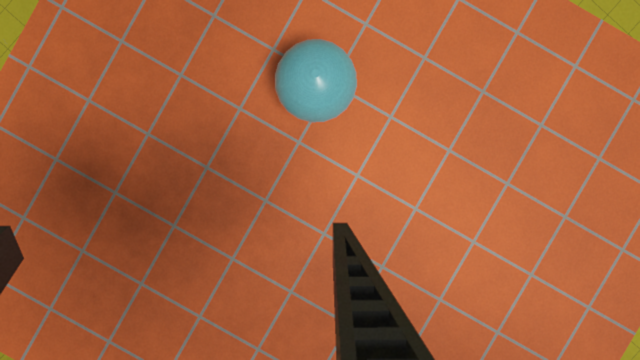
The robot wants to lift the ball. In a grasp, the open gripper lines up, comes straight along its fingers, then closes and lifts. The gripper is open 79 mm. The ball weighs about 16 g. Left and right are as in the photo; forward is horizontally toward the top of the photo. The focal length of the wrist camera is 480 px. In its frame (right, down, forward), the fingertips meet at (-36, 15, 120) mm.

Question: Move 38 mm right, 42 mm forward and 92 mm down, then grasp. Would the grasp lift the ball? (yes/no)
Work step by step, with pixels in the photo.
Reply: Open fingertips: (232, 114) and (412, 112)
Their height above the table: 27 mm
Way in: clear.
The fingers overlap it by 3 mm from their tips.
They meet a corner or a slope.
That's too steep for friction to hold.
Answer: no

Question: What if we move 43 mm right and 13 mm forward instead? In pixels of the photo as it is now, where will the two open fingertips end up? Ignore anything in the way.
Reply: (189, 189) and (504, 186)

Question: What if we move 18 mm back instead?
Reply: (18, 311) and (332, 309)

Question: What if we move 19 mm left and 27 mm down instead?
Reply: (9, 228) and (266, 226)

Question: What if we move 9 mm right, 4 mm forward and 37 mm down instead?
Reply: (116, 212) and (358, 209)

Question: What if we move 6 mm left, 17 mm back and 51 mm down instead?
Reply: (91, 267) and (312, 265)

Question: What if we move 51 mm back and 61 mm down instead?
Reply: (120, 349) and (327, 347)
